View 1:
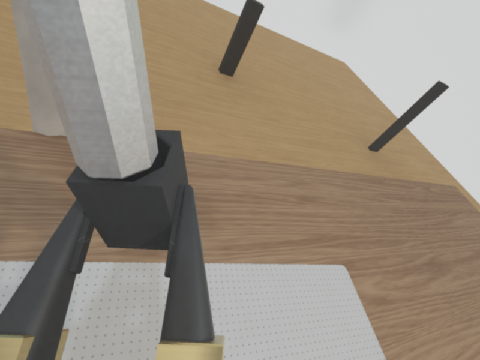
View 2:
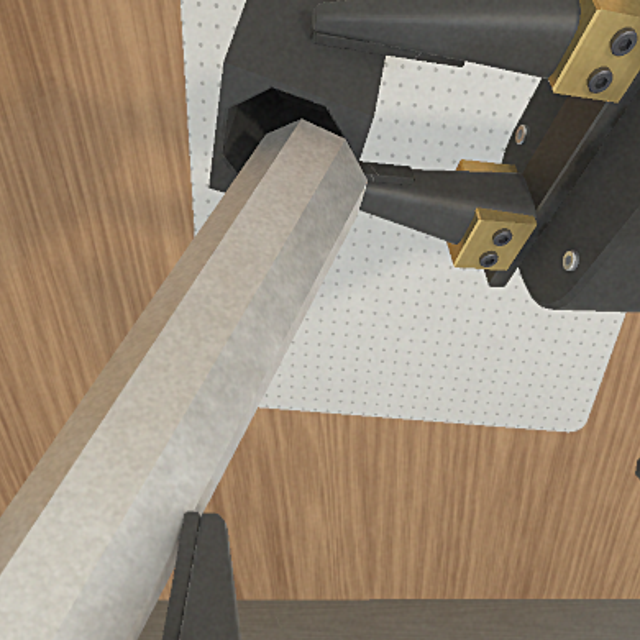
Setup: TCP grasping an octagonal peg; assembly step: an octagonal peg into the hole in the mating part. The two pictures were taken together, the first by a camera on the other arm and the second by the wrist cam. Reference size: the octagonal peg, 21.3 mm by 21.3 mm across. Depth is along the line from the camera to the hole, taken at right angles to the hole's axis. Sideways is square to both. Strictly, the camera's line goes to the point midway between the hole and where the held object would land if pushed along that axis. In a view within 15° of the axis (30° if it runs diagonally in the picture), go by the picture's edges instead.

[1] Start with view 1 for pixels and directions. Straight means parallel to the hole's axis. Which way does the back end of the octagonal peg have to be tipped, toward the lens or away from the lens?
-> Toward the lens

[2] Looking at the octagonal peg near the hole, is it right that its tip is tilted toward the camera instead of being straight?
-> Yes
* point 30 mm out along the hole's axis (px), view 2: (255, 264)

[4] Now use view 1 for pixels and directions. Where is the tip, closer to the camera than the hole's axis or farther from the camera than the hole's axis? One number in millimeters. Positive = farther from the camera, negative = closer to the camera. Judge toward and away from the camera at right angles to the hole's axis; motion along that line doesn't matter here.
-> -5

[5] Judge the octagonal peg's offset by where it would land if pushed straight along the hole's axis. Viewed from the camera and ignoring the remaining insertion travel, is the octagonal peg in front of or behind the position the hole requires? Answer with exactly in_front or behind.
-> in_front
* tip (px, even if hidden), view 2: (314, 173)
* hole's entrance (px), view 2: (285, 154)
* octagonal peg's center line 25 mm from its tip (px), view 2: (267, 252)
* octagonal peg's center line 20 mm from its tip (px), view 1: (104, 95)
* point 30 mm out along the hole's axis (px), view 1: (97, 59)
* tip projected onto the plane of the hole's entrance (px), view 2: (316, 166)

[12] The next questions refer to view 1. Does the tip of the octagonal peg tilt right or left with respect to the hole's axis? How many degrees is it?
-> 6° left

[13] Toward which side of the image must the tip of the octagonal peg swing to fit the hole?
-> Right

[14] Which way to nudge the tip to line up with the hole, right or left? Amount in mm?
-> 3 mm right

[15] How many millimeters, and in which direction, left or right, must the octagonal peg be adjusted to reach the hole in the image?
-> 3 mm, right
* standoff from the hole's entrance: 2 mm
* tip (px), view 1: (120, 161)
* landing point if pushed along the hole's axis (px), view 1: (122, 166)
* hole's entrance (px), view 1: (129, 153)
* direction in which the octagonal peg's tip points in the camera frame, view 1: [-0.05, 0.83, 0.56]
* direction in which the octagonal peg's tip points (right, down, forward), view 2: [0.31, -0.80, 0.50]

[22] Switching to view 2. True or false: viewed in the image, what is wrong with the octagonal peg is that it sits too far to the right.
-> True

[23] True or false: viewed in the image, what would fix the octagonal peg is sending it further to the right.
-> False
